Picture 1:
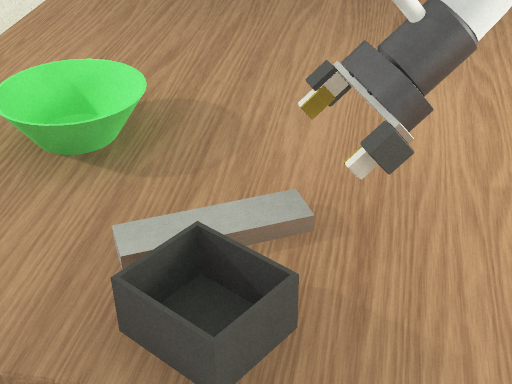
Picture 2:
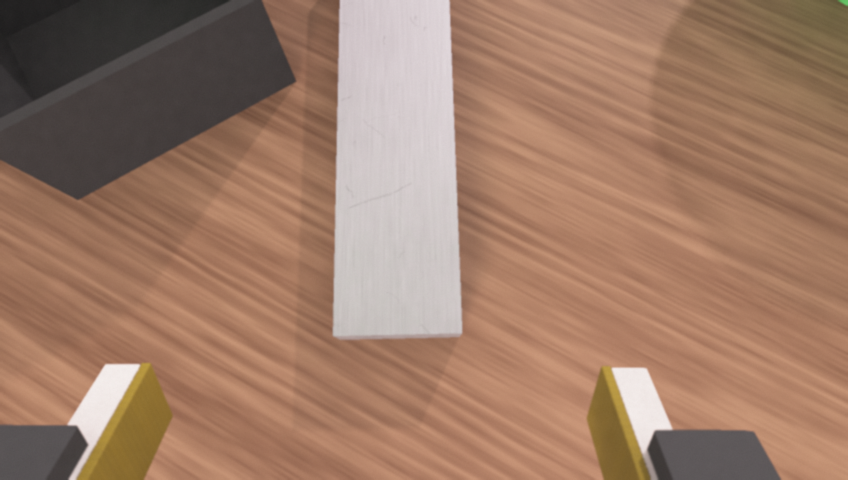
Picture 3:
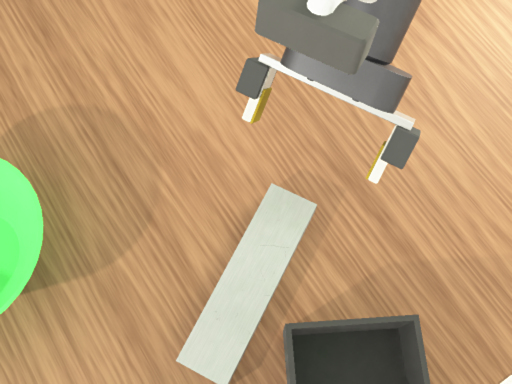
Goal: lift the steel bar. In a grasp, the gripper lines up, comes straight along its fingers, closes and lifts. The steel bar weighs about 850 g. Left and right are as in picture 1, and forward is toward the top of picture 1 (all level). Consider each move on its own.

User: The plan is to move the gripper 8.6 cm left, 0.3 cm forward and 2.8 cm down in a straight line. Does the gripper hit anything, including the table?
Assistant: No.

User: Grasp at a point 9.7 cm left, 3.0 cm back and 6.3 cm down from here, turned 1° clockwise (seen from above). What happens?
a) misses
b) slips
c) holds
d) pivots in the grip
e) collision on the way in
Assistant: c

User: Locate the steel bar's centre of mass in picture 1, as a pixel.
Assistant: [214, 228]
